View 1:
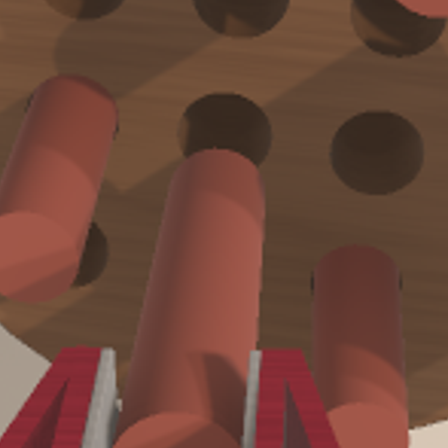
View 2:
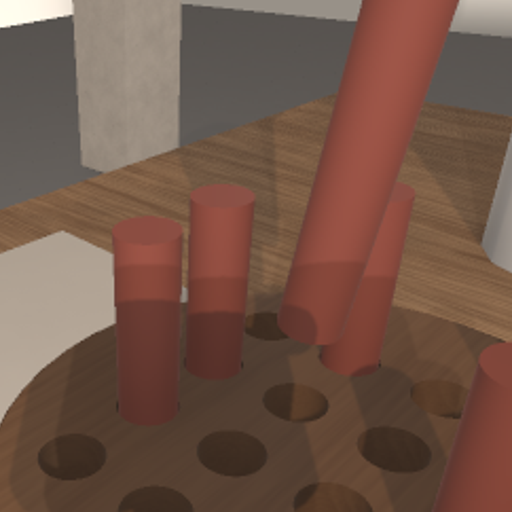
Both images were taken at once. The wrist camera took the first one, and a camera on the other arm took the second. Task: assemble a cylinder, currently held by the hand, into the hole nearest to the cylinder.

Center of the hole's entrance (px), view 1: [224, 135]
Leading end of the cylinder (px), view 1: [217, 194]
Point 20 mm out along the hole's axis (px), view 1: [216, 194]
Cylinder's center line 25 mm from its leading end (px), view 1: [208, 257]
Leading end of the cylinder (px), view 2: [309, 324]
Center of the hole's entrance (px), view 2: [295, 402]
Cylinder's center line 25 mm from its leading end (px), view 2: [341, 222]
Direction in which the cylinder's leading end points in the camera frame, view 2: [-0.06, 0.76, 0.64]
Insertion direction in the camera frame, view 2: [0.04, 0.83, 0.56]
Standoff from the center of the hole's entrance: 22 mm
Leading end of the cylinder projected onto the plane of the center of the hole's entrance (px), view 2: [298, 403]
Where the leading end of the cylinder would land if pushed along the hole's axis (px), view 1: [225, 130]
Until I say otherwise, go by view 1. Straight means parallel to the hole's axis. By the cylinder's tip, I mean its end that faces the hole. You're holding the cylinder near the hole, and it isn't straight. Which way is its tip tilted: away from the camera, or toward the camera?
away
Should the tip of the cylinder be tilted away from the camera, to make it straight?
No
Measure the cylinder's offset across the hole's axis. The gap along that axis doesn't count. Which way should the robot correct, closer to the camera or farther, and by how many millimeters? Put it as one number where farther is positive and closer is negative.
+1 mm
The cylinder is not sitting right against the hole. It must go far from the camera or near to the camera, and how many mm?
Far from the camera, by 1 mm.
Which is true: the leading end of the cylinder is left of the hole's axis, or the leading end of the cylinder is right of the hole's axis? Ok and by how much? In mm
0 mm
